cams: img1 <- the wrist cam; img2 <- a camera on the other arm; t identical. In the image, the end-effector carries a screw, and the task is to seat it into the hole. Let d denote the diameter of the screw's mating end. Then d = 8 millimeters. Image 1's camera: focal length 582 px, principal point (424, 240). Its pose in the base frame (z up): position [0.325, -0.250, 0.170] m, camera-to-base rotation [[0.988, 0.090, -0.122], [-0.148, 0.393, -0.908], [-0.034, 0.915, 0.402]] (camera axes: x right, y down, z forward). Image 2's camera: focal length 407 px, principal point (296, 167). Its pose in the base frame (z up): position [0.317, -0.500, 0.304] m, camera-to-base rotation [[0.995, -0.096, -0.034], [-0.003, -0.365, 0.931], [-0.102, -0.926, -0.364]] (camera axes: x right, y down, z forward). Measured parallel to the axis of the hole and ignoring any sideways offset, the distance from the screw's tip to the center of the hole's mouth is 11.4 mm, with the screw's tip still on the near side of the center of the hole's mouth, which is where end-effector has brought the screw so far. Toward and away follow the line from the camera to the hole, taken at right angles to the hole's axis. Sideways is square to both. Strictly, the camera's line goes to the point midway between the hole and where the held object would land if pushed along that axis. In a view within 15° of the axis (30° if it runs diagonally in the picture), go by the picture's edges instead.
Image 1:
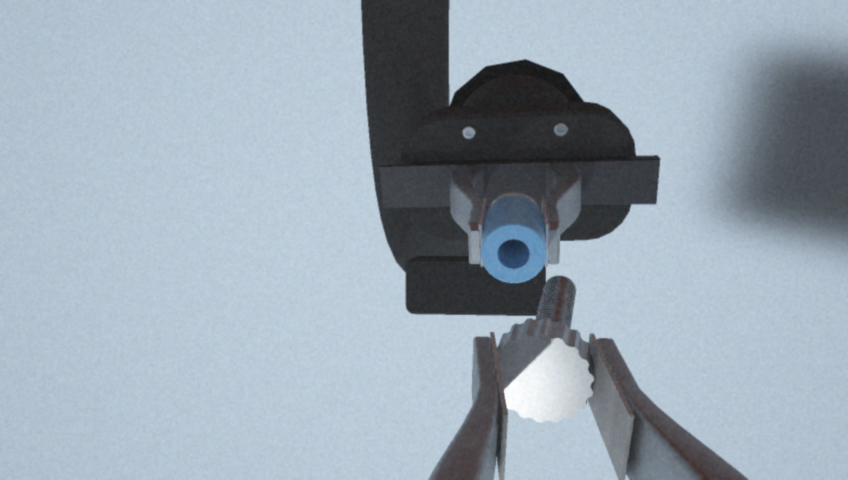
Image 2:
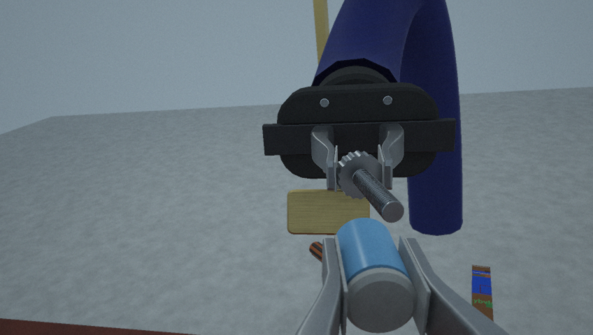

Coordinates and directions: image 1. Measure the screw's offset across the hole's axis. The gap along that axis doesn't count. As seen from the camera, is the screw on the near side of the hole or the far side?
far
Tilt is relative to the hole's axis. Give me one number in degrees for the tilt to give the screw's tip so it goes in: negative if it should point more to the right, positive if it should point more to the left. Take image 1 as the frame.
+9°
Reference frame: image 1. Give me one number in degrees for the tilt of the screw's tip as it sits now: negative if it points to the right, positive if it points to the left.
-9°
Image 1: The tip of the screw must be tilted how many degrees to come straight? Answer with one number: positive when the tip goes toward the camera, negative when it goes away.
+2°
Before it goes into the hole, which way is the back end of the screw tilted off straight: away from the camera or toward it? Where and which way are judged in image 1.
The back end is tilted 2° toward the camera.
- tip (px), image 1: (560, 289)
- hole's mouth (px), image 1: (513, 254)
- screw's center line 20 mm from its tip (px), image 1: (551, 326)
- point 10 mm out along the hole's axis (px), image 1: (513, 269)
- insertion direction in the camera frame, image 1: [0.15, -0.36, 0.92]
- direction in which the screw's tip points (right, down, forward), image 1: [0.30, -0.34, 0.89]
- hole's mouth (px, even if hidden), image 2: (362, 242)
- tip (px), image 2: (393, 212)
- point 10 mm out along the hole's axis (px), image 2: (357, 227)
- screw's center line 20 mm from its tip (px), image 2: (373, 190)
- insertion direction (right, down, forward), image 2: [0.00, 0.34, -0.94]
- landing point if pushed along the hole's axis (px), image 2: (401, 229)
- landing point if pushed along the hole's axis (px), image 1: (557, 270)
